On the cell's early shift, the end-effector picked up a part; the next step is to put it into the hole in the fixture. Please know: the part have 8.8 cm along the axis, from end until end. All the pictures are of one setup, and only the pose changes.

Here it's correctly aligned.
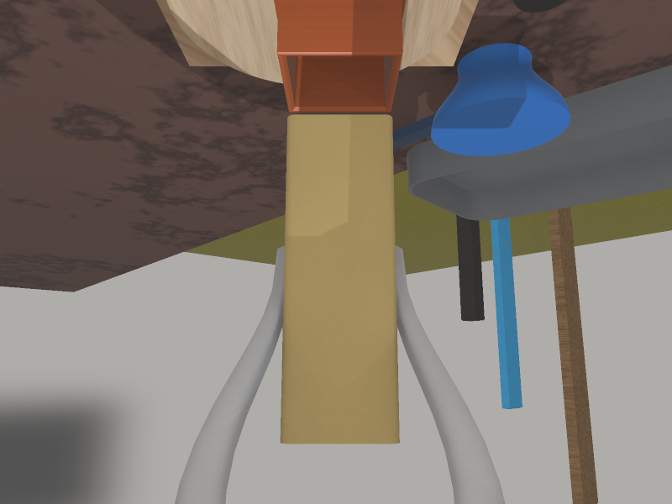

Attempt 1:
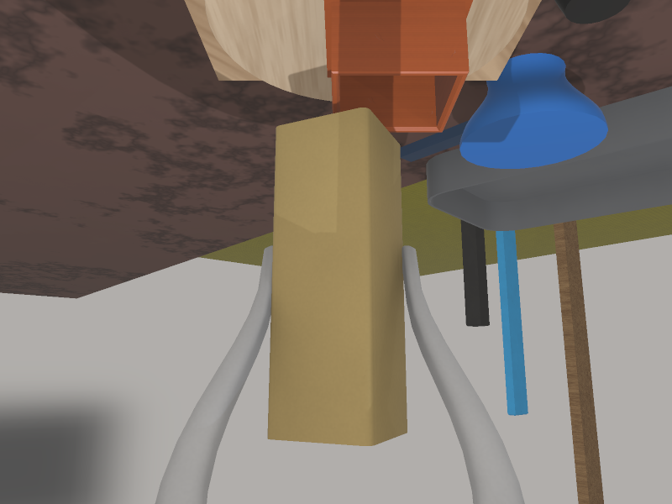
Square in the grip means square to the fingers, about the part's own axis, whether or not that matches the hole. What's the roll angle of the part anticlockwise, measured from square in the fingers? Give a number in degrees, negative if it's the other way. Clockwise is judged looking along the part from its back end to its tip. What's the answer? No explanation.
25

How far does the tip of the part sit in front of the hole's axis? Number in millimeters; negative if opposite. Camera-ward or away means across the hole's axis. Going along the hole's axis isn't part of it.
-9.5

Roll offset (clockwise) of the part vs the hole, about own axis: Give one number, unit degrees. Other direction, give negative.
-25

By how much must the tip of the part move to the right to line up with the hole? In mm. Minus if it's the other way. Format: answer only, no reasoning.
16.0

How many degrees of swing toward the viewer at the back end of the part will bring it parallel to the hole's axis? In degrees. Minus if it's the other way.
0
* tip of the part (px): (340, 137)
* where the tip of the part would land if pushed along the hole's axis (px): (340, 122)
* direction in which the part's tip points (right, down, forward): [0.00, -0.98, 0.21]

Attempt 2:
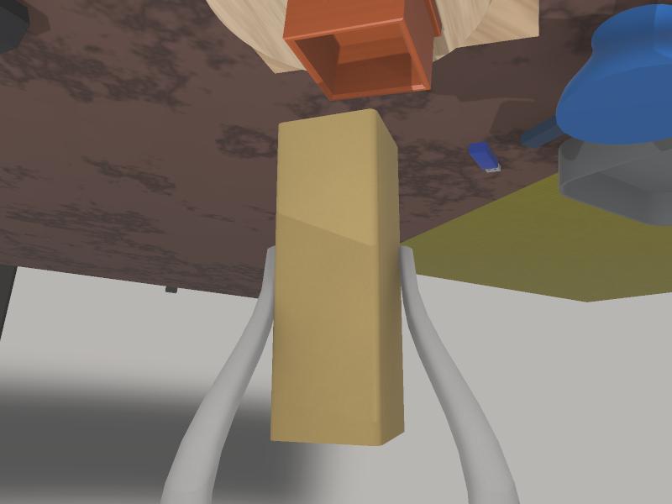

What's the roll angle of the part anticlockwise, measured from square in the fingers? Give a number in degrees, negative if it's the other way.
19

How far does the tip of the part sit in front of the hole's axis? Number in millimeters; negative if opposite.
-6.6

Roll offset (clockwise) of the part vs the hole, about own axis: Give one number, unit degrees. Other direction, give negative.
2

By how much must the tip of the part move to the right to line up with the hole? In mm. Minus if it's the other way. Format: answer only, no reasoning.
4.1

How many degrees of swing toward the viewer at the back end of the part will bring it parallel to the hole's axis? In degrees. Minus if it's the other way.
1
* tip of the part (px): (340, 137)
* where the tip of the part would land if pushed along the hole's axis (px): (346, 76)
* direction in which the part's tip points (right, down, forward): [0.00, -0.98, 0.20]

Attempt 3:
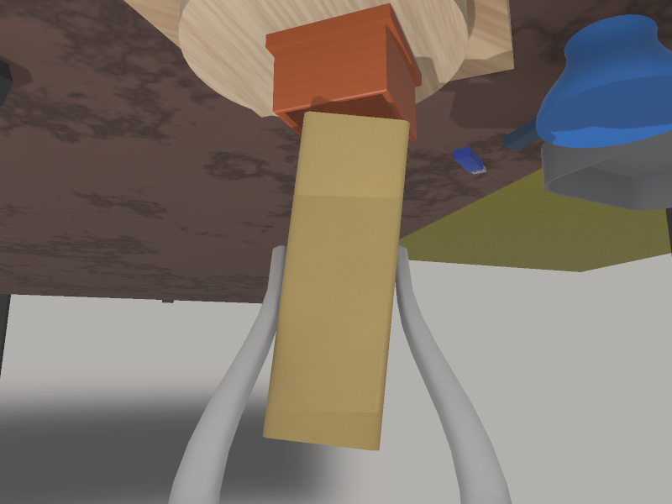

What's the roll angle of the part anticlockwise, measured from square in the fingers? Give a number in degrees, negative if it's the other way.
1

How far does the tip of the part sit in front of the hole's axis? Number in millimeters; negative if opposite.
5.7

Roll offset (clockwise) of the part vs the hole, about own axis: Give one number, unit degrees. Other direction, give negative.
20

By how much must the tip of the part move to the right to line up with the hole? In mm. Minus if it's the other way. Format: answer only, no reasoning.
-2.4

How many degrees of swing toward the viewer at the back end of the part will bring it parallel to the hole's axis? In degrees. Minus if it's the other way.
2
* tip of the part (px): (356, 136)
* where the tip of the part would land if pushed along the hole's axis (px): (356, 119)
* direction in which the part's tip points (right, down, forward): [0.11, -0.98, 0.16]

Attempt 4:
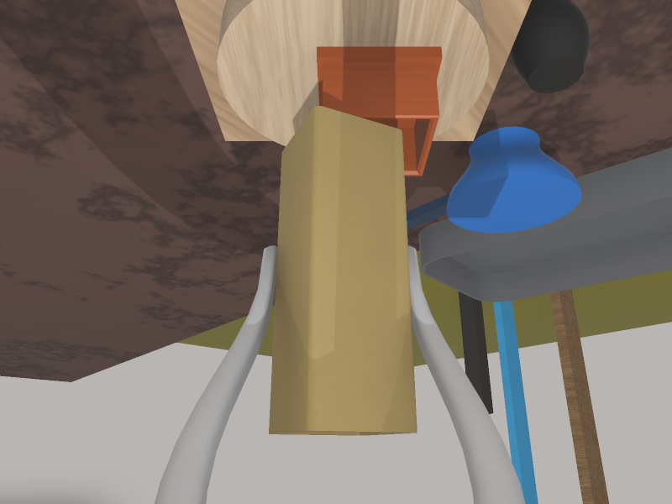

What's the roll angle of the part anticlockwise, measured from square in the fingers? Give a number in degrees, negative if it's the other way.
-26

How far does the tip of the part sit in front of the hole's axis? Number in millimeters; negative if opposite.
8.2

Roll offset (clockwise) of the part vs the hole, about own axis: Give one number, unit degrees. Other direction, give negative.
26

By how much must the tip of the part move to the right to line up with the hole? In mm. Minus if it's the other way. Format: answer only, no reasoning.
12.1

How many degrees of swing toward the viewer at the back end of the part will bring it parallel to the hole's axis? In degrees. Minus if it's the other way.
1
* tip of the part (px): (340, 143)
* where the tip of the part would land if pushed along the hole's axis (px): (340, 136)
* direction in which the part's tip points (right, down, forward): [0.00, -0.93, 0.36]

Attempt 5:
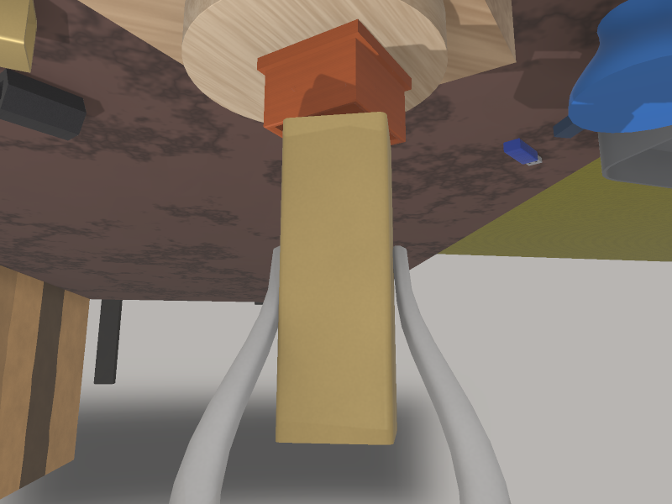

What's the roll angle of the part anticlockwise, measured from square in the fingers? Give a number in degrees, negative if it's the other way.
8

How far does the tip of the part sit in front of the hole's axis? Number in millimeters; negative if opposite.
17.3

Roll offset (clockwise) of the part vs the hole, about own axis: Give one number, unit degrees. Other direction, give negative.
23

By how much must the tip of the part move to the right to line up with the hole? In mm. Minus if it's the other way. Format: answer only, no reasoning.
-1.2

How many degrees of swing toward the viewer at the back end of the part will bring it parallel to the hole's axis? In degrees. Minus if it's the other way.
0
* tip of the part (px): (340, 137)
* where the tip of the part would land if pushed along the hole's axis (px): (340, 111)
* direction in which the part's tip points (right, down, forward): [0.00, -0.98, 0.20]

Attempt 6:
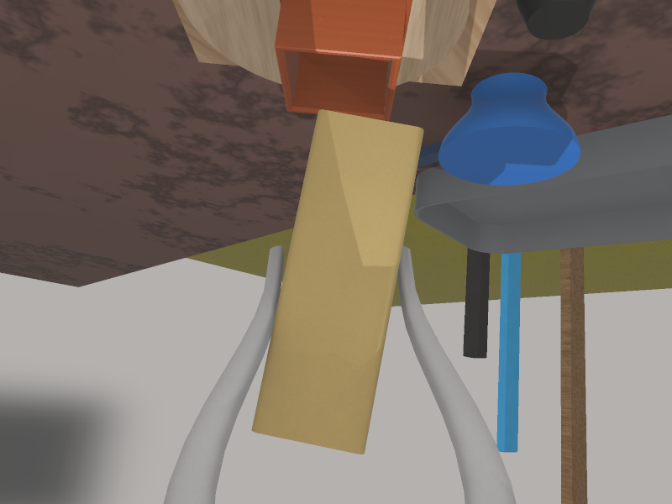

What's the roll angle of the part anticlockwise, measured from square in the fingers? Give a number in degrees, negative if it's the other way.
1

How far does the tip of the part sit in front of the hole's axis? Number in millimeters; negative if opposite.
1.1

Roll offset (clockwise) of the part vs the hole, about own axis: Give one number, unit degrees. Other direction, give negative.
0

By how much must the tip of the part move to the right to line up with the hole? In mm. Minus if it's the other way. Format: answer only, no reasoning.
-11.2

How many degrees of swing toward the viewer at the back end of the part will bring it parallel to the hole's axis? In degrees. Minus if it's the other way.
8
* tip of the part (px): (369, 136)
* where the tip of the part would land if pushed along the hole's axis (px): (373, 89)
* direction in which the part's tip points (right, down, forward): [0.19, -0.98, 0.11]

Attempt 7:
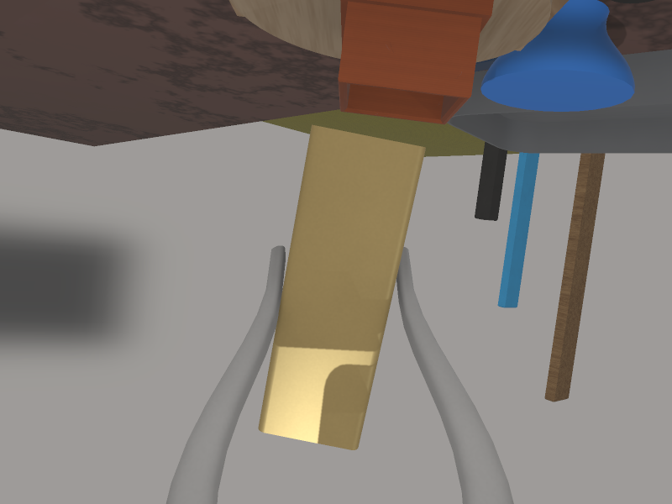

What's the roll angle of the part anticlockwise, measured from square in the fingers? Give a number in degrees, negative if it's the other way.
3

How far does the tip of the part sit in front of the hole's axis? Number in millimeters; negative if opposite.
11.0

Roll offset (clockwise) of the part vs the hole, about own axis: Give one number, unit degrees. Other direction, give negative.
0

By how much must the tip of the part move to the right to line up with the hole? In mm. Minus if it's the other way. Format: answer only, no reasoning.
7.4

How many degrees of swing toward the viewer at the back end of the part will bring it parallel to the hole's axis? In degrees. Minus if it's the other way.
10
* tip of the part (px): (368, 136)
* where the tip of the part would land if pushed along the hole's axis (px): (373, 92)
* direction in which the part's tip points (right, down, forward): [0.19, -0.96, -0.22]
